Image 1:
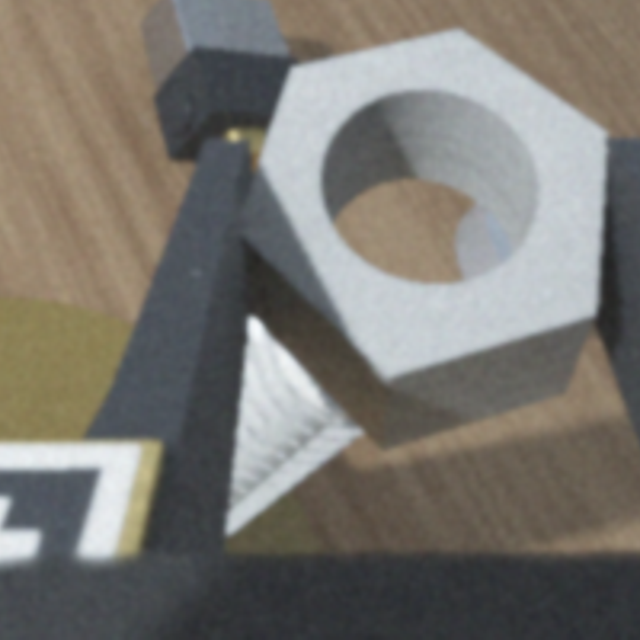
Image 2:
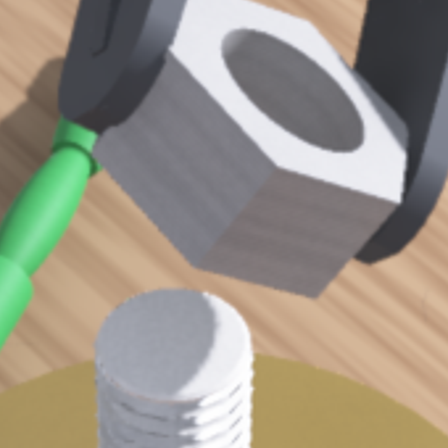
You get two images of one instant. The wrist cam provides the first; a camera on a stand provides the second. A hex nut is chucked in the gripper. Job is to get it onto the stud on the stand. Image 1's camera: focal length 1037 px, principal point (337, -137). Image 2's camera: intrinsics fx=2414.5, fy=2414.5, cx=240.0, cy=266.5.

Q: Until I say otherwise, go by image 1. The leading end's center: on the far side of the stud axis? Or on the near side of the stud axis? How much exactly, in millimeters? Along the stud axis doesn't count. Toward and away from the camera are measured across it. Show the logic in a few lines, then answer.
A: Image 1: leading end at (419, 266), stud at (344, 334)
Image 2: leading end at (213, 190), stud at (173, 340)
Let g be the gap along the axis, d the offset away from image 1's camera, and s the offset downward in image 1
s ≈ -0.3 mm
In image 1 it looks 10.2 mm out along the axis: 0.71 g + 0.71 d = 10.2
In image 2 it looks 18.0 mm out along the axis: 0.68 g - 0.53 d + 0.5 s = 18.0
Solving: g = 21.3 mm, d = -6.9 mm
So: near side, 6.9 mm
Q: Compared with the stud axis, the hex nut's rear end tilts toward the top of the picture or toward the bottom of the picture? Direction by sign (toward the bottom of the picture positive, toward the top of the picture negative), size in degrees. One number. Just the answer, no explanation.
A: -18
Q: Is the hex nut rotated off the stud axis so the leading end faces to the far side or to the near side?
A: far side
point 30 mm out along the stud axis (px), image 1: (501, 199)
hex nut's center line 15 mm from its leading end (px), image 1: (427, 190)
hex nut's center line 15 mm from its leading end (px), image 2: (284, 101)
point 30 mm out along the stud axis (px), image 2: (171, 164)
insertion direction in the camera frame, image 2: [-0.02, 0.70, 0.71]
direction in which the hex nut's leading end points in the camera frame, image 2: [-0.56, 0.67, 0.48]
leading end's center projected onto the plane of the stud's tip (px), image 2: (211, 311)
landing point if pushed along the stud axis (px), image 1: (309, 360)
